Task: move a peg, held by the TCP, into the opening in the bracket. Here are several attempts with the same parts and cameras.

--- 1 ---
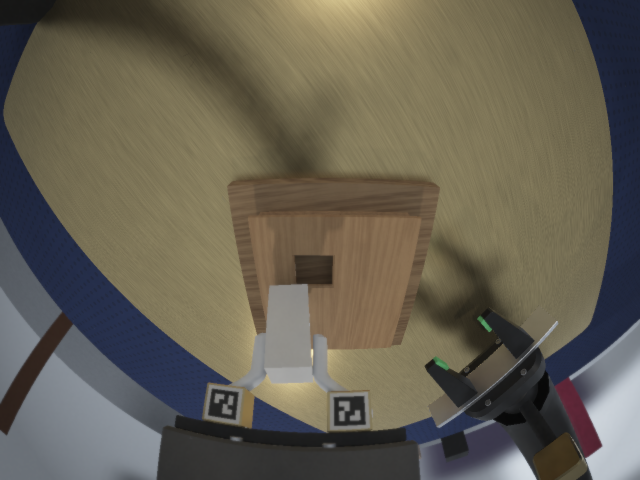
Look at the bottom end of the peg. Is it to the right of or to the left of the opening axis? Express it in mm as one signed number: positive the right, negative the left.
-11.1
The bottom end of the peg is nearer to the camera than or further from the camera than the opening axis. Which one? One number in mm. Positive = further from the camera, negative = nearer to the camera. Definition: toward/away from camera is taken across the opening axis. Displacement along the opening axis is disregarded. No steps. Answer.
+12.6
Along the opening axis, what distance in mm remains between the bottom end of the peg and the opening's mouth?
6.9 mm

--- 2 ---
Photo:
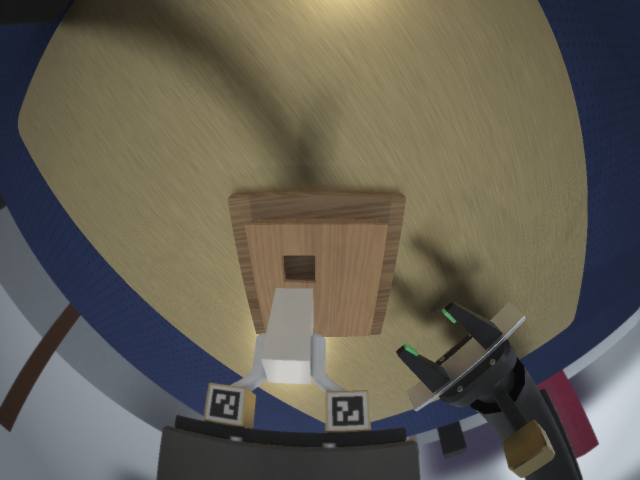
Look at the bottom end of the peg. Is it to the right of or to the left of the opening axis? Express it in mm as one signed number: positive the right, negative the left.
0.0
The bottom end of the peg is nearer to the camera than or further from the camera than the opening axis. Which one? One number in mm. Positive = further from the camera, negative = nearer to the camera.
0.0
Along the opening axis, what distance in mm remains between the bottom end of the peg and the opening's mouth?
29.9 mm

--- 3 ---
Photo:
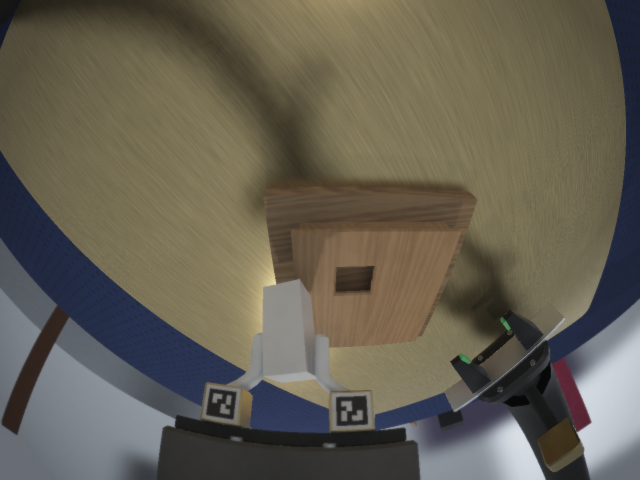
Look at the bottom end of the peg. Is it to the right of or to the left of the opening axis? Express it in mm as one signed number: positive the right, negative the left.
-34.9
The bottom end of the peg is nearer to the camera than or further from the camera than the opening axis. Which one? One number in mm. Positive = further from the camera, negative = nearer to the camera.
+1.4
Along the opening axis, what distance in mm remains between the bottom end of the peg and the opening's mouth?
4.1 mm

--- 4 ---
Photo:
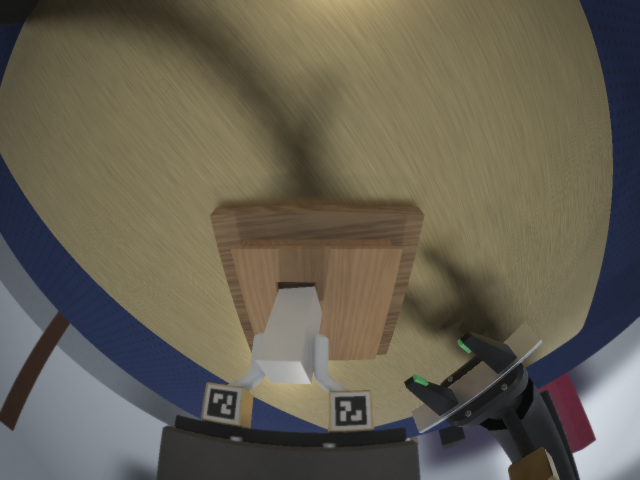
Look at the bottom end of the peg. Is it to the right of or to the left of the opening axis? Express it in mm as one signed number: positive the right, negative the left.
+2.5
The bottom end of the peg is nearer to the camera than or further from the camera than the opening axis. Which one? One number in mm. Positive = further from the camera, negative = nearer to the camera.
+0.3
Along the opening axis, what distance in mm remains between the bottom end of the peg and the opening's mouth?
2.7 mm

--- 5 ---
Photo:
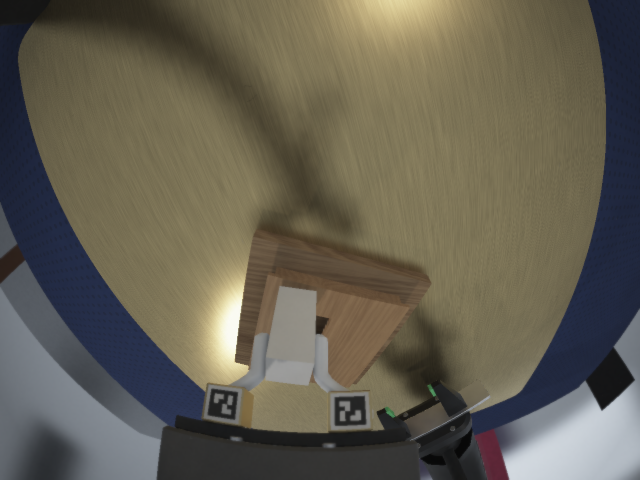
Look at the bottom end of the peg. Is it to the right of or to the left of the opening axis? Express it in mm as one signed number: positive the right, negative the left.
-8.5
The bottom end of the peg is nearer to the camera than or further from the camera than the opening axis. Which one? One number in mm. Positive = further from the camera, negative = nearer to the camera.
-22.1
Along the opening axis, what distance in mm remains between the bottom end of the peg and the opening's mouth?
2.5 mm

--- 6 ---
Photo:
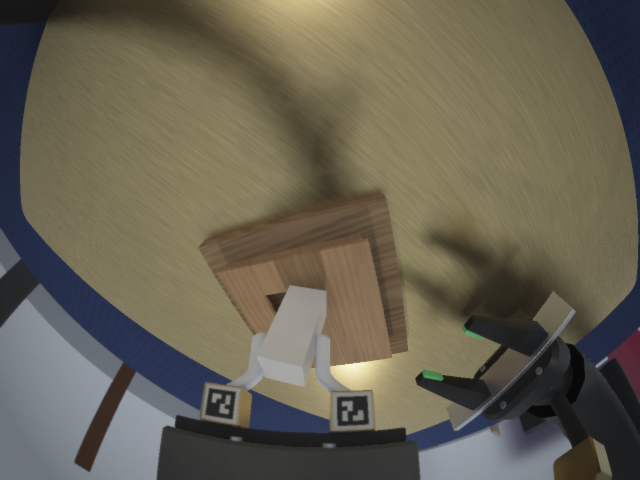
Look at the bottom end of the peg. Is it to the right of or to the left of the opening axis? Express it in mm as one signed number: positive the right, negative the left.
+10.9
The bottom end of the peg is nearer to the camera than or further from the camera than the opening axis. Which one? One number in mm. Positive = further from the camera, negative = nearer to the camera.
-11.3
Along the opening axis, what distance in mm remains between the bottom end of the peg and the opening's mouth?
3.9 mm

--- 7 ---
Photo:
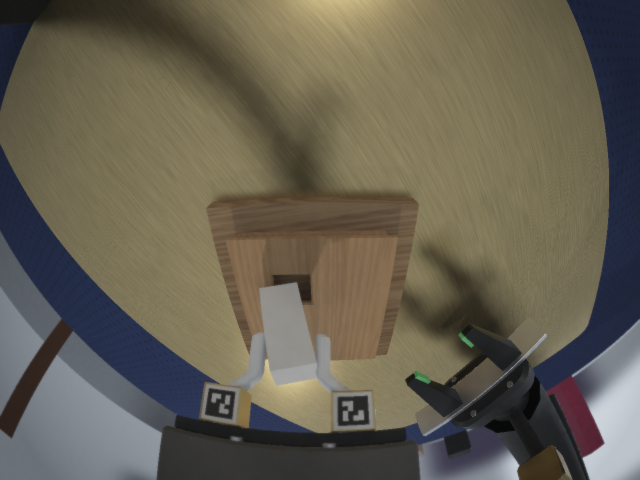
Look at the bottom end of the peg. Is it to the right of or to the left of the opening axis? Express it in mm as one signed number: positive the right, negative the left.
-6.1
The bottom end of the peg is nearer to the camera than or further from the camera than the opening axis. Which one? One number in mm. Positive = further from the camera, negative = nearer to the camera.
+2.4
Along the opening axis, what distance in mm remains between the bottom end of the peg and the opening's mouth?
4.2 mm

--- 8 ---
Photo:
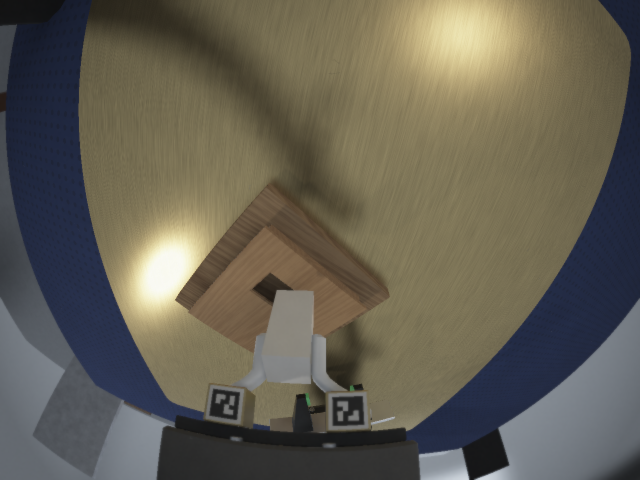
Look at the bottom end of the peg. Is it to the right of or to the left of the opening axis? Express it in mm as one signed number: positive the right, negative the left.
+14.6
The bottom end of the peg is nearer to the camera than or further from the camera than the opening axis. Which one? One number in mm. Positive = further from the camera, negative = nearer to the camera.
-9.7
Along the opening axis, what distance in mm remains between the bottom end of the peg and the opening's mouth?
17.5 mm
